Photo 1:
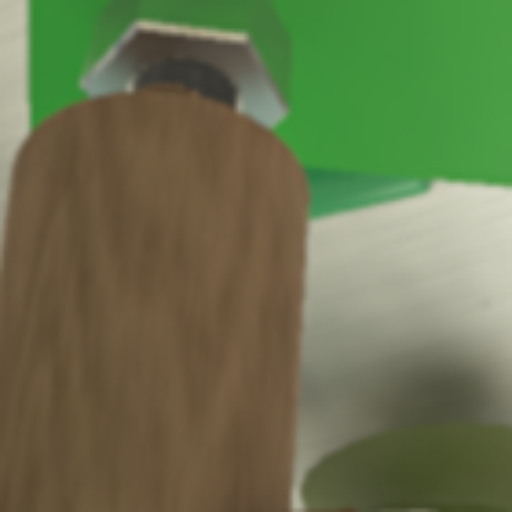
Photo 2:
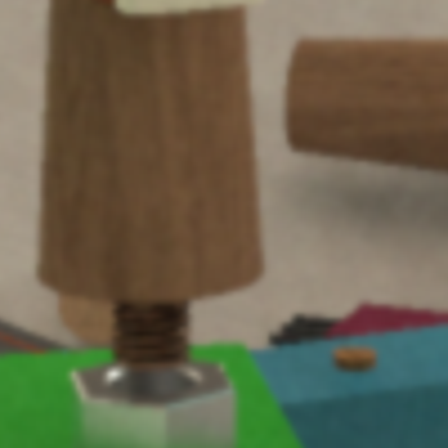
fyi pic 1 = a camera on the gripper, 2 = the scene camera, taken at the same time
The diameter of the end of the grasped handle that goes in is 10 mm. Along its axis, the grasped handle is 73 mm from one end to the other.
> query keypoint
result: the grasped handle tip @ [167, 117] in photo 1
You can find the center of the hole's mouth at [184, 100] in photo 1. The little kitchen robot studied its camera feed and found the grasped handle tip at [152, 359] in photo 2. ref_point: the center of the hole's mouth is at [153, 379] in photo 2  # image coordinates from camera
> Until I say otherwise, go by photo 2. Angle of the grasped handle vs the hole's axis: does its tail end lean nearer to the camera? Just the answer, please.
No
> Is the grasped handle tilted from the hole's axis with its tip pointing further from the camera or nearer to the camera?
Nearer
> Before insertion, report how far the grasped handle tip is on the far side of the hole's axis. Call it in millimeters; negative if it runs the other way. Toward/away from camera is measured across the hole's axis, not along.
-1
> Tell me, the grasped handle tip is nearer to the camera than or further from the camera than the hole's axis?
Nearer
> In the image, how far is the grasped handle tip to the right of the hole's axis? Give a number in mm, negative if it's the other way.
0
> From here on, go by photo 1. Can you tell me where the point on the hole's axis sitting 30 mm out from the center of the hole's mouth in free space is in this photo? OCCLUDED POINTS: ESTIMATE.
[150, 346]
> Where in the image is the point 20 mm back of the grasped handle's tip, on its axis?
[151, 276]
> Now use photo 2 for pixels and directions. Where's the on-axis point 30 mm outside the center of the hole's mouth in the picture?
[153, 144]
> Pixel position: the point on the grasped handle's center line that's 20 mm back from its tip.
[149, 201]
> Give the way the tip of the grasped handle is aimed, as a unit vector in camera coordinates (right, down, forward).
[0.00, 0.98, 0.18]
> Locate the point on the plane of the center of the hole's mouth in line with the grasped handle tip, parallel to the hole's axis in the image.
[152, 383]
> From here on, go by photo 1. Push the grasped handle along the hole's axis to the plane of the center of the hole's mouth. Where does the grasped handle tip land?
[170, 96]
